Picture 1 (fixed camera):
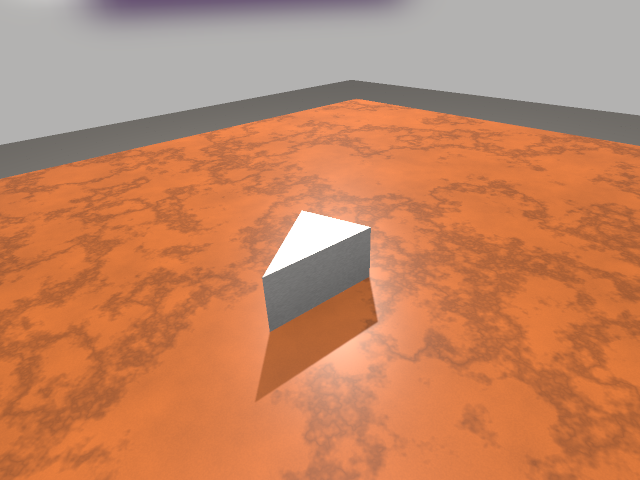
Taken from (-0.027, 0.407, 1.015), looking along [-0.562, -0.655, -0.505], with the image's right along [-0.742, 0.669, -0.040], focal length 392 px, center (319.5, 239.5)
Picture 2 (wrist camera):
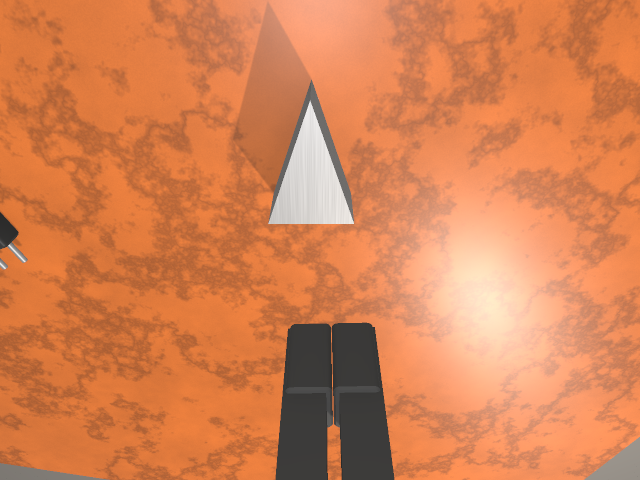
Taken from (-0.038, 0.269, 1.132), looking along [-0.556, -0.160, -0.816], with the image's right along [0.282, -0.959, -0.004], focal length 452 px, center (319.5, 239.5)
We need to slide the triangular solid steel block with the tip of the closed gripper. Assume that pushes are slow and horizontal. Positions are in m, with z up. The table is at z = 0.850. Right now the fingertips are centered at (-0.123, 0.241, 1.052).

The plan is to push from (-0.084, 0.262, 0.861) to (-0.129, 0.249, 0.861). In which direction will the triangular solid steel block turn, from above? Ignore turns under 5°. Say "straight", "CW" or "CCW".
straight
